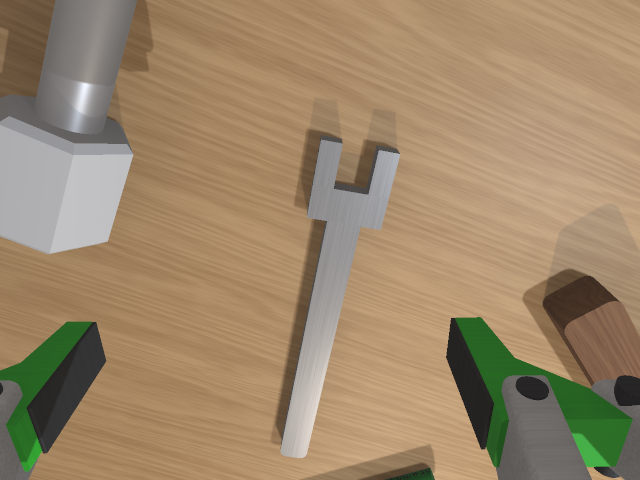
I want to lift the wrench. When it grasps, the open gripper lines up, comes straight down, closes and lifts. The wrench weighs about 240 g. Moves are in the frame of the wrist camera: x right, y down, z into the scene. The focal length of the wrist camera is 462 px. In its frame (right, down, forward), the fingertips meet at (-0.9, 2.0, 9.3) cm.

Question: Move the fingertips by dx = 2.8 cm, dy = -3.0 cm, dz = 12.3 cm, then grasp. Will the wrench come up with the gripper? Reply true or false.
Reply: true
